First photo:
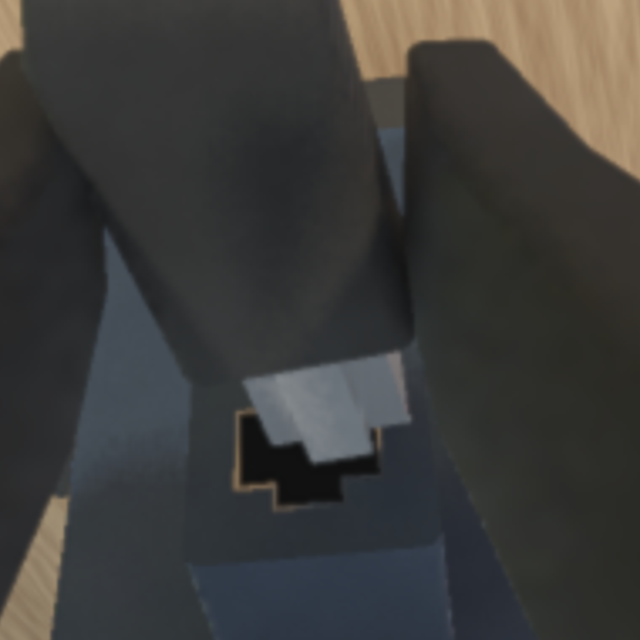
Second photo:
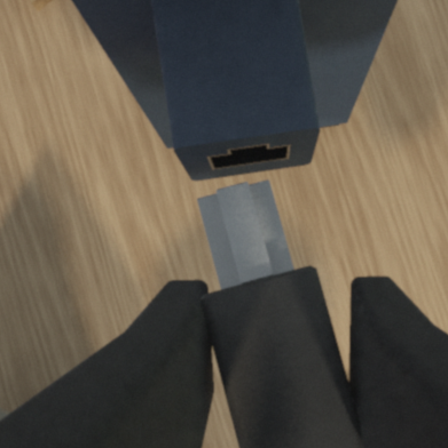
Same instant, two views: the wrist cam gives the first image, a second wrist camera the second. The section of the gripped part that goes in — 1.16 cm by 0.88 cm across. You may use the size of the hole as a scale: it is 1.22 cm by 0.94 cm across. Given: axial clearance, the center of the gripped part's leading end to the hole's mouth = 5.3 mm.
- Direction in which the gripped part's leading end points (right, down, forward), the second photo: [-0.27, -0.96, 0.08]
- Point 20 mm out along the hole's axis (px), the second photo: (269, 279)
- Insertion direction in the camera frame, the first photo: [0.14, 0.77, 0.62]

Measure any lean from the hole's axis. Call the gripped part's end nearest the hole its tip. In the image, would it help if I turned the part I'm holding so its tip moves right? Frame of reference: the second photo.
Yes

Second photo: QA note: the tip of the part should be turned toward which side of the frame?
Right
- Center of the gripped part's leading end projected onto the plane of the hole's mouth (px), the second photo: (229, 160)
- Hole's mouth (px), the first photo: (307, 443)
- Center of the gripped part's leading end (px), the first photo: (338, 400)

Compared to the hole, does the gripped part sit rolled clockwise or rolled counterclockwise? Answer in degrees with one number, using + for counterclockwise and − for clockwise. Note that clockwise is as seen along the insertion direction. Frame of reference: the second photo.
1
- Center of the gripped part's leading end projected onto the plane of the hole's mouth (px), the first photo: (344, 436)

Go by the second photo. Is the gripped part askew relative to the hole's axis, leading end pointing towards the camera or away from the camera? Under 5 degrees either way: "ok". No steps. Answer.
ok
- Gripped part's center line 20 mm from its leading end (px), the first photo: (281, 254)
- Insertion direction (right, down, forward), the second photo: [-0.16, -0.99, 0.06]
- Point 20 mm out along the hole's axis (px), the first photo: (276, 298)
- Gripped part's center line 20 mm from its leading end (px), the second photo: (267, 313)
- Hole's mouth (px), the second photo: (249, 157)
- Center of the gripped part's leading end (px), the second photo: (234, 193)

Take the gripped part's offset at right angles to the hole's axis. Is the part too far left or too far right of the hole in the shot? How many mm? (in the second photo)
Left, 3.3 mm

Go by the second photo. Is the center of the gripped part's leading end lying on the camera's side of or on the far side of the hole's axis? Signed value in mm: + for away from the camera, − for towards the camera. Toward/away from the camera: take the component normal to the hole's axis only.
0.4
